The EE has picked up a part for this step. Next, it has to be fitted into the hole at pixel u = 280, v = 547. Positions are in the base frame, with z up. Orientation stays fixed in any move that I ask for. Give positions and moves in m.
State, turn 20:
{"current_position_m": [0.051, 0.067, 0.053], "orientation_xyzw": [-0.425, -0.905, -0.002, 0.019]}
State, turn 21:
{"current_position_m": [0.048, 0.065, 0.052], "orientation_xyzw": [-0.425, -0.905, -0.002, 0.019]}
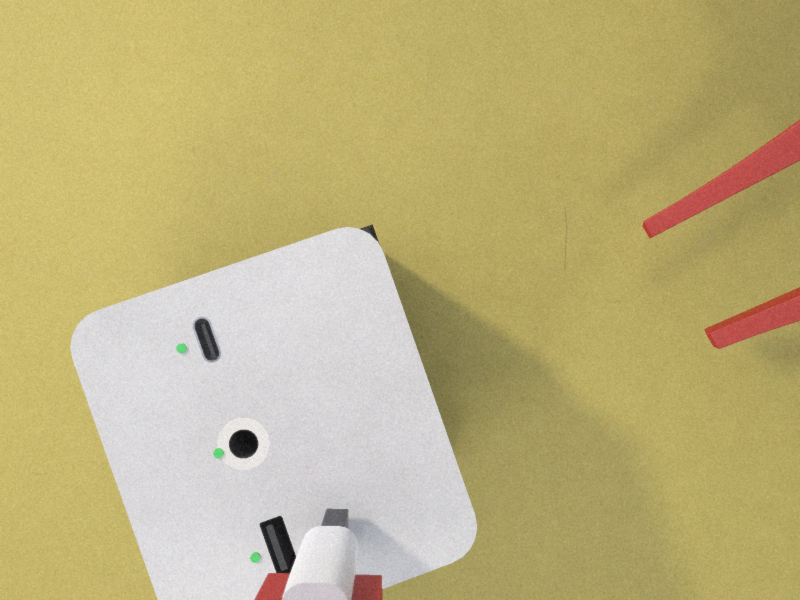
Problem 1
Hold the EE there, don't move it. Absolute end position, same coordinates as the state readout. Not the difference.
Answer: [0.048, 0.065, 0.052]
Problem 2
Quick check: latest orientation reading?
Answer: [-0.425, -0.905, -0.002, 0.019]
